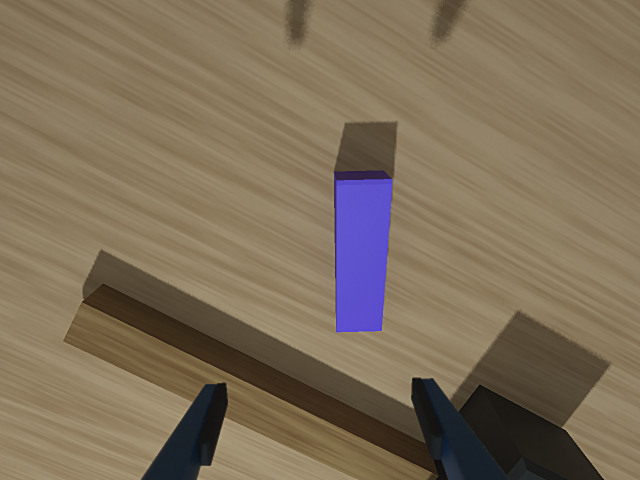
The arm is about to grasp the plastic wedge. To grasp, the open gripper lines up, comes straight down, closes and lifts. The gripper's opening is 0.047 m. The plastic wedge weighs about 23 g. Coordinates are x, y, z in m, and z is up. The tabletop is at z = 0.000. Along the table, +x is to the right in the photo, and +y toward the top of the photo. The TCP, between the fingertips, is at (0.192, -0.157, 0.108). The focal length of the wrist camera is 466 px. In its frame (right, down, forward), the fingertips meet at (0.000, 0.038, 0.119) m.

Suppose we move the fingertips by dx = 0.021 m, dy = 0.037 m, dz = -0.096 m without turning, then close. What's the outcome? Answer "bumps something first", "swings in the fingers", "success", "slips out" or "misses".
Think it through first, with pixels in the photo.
Open fingertips: (310, 185) and (419, 183)
Their height above the table: 0.011 m
Way in: clear.
The fingers overlap it by 0.014 m from their tips.
Width at the pads: 0.022 m
Once gripped, the pads press on it head-on.
Weight: about 23 g
Center of mass: (360, 238), 0.025 m horizontally from the middle of where it's gripped
The pads can hold that.
Answer: success
